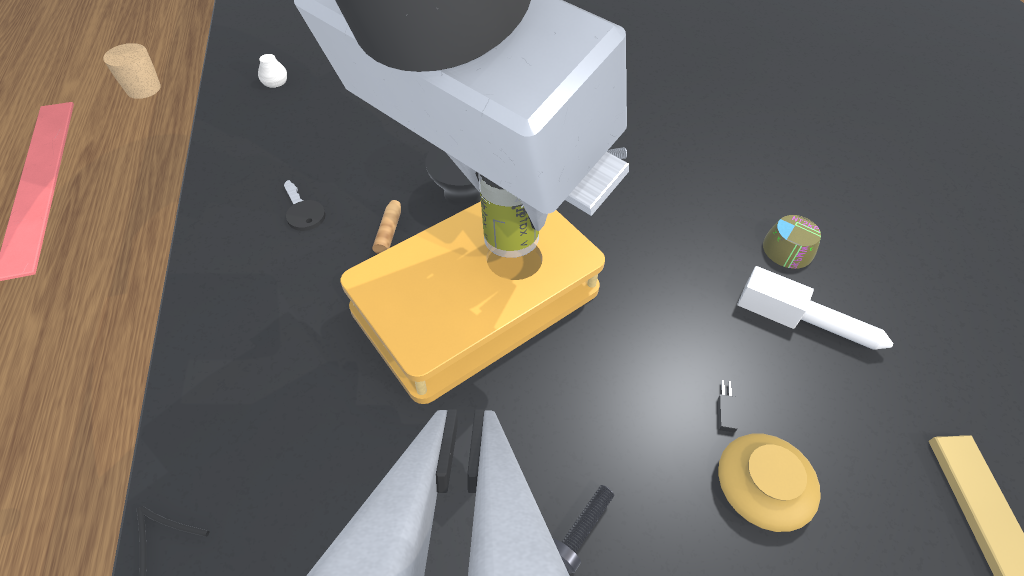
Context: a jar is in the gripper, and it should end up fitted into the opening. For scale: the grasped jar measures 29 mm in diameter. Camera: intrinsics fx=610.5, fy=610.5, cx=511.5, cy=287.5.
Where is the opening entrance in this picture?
(514, 257)
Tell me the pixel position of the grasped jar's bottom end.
(511, 240)
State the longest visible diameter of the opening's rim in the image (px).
56 px
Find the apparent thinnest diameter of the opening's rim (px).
43 px
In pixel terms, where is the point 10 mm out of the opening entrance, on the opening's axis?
(514, 245)
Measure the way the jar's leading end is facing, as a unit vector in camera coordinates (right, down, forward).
[0.03, 0.64, 0.77]
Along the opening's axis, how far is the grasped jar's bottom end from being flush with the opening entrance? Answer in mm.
10.2 mm
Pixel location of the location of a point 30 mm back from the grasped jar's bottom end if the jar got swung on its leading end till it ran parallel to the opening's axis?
(512, 199)
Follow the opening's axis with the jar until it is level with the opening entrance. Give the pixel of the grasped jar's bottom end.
(511, 252)
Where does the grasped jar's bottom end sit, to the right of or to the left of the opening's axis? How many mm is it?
Left, 1.8 mm
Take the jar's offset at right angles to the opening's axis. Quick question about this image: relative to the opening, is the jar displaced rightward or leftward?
It's displaced leftward.
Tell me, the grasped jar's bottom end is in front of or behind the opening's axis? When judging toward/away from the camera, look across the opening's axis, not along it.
Behind
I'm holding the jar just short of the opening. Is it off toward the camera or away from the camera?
It's off away from the camera.
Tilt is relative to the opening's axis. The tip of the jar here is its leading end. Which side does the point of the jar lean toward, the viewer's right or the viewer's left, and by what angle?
The viewer's right, 2.6°
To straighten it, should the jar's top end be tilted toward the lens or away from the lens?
Toward the lens, 2.5 degrees.
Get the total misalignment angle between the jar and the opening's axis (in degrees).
3.6°
